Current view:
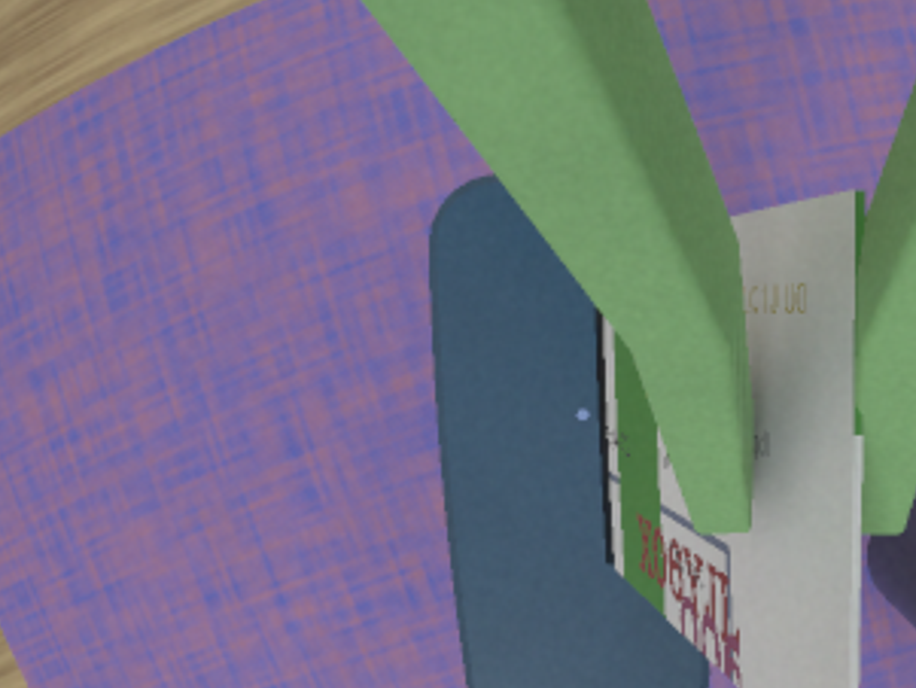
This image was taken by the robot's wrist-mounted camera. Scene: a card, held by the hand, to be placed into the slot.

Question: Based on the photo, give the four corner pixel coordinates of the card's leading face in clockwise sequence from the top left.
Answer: (602, 259), (607, 258), (619, 560), (614, 560)
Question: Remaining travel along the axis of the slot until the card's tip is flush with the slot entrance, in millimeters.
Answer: Unclear from nearly end-on: about 8 to 26 mm. A side view would settle it.
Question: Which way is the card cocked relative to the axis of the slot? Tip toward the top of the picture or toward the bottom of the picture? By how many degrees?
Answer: 0°
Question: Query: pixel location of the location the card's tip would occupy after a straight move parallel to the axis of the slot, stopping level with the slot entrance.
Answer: (609, 404)
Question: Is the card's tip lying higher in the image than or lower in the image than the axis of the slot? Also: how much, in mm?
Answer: Higher, 1.5 mm
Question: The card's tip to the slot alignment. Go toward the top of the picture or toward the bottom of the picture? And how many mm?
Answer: Down, 1.5 mm
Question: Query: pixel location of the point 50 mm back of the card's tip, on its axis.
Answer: (711, 451)
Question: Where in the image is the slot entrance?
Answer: (607, 413)
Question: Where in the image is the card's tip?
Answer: (609, 412)
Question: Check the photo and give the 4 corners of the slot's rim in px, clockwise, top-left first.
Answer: (594, 256), (612, 255), (623, 563), (606, 564)
